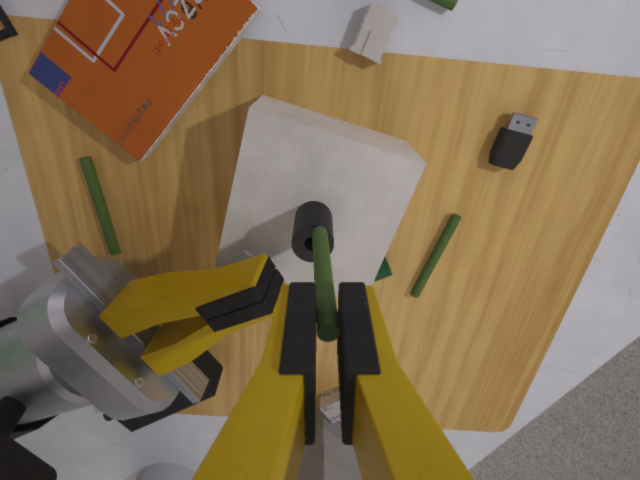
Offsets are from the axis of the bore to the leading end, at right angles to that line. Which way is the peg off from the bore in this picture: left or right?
right
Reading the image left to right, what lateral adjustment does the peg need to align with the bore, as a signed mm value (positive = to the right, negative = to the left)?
-2.9 mm
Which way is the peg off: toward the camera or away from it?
Toward the camera, 5.8 mm.
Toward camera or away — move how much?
5.8 mm away from the camera.
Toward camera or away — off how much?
5.8 mm toward the camera.
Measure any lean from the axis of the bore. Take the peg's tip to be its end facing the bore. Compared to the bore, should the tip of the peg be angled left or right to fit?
Right.
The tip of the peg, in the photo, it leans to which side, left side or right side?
left
